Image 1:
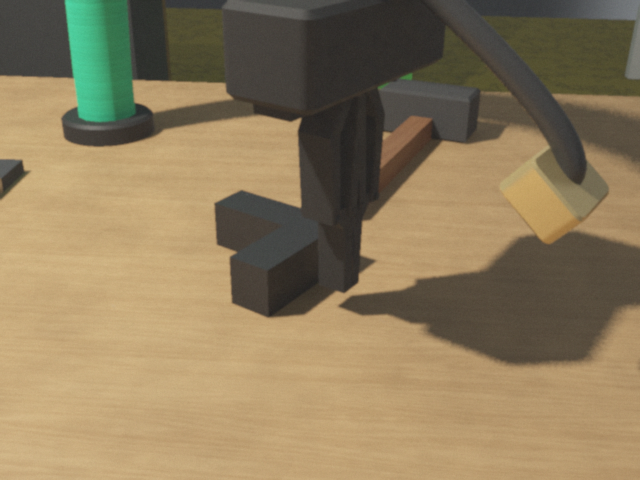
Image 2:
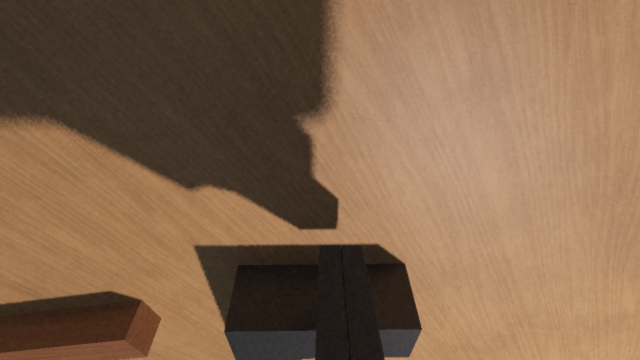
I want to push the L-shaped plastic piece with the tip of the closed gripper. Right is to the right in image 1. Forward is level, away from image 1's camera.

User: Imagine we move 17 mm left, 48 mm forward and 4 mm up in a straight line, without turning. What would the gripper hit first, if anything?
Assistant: The L-shaped plastic piece
